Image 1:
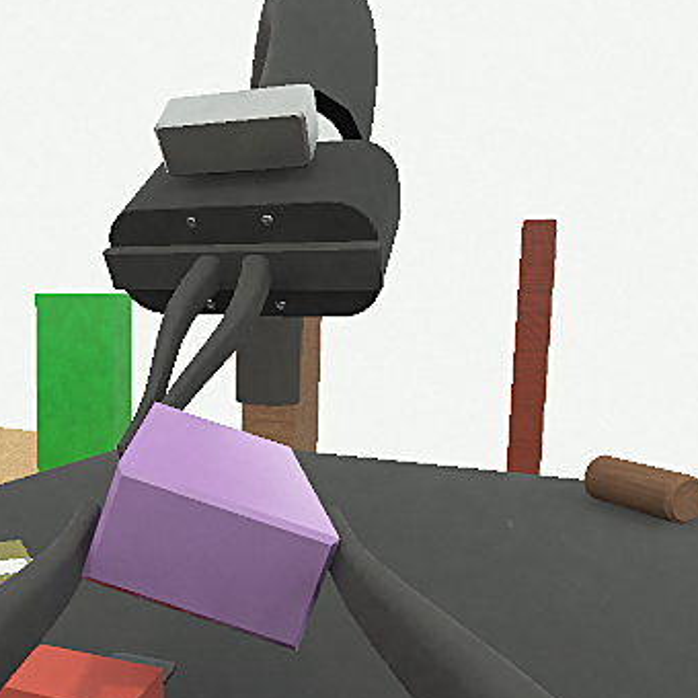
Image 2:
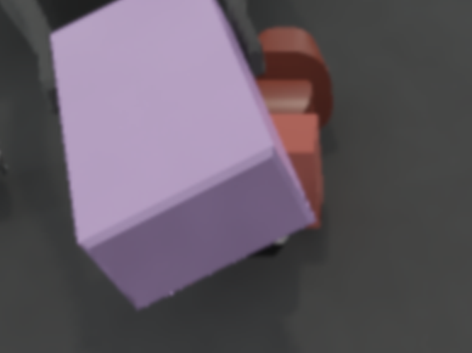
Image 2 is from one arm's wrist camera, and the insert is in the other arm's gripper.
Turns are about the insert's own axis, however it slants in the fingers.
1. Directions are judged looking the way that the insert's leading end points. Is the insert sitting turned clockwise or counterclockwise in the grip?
Clockwise
